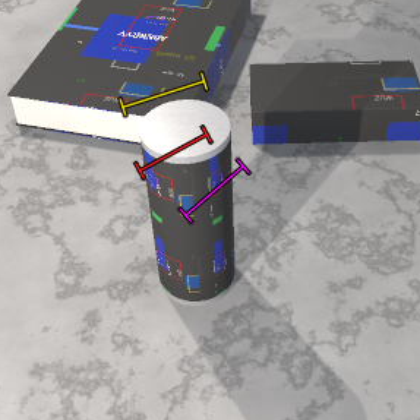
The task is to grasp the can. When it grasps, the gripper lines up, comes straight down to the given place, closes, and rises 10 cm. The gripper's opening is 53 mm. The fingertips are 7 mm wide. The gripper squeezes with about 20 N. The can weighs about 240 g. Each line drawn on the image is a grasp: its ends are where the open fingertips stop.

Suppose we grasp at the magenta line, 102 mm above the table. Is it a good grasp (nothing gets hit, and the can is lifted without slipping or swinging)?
No.
